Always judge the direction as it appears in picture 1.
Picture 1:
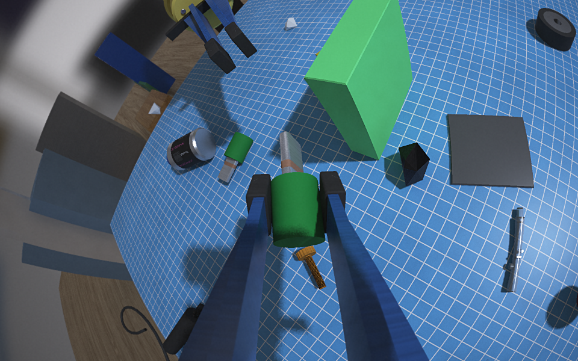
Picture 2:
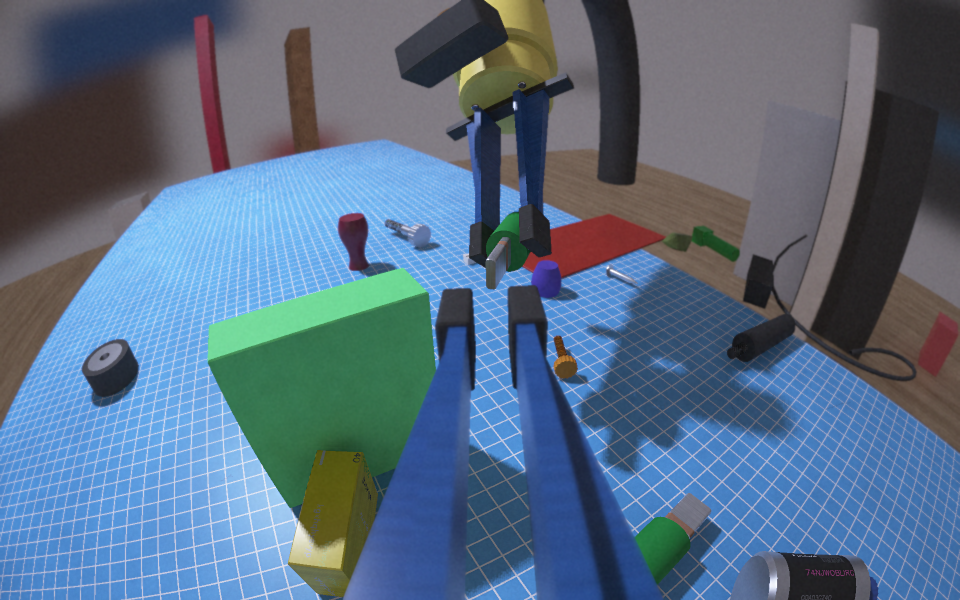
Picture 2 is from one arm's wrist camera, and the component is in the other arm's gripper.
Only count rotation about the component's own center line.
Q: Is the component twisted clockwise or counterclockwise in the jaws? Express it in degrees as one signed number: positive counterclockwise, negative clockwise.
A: 26
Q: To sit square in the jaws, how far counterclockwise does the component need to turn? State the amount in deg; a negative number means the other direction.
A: -26
